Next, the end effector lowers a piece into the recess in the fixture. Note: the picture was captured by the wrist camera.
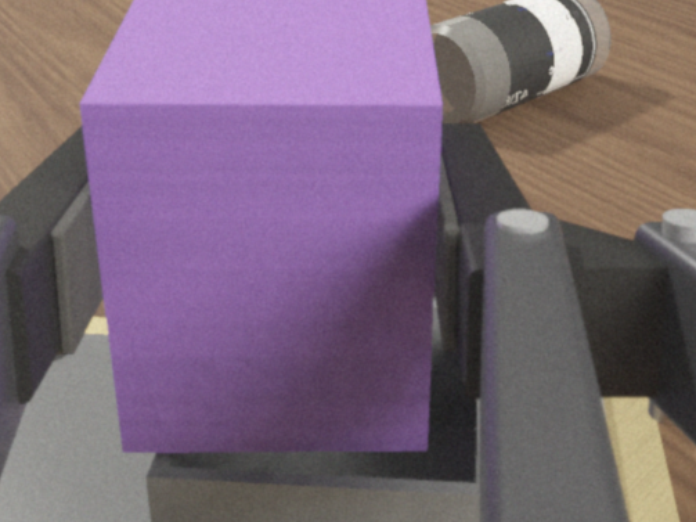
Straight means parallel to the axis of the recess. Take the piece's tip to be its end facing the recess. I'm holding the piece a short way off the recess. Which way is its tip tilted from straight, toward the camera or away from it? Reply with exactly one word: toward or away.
away

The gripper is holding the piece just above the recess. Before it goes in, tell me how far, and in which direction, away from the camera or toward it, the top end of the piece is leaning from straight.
4 degrees, toward the camera

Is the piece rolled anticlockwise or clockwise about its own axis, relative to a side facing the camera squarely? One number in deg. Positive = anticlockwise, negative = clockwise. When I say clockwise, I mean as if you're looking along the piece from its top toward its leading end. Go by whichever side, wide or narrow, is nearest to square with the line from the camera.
-5

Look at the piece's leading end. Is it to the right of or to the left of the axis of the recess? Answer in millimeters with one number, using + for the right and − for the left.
-7.2

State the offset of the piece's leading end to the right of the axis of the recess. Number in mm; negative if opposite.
-7.2

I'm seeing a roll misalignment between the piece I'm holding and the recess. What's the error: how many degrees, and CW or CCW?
6° CCW

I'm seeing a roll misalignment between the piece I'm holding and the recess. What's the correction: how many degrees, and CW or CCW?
6° CW

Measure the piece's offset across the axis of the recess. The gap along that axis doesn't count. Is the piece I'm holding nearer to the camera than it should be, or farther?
It's farther than it should be.

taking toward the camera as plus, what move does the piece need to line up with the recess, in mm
+1.9 mm
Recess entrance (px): [339, 379]
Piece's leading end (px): [284, 354]
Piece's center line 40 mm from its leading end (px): [276, 82]
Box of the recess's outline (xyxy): [166, 299, 478, 483]
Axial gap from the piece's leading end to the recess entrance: 3.2 mm
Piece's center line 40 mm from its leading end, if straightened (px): [270, 72]
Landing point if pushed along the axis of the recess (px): [285, 374]
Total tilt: 4°
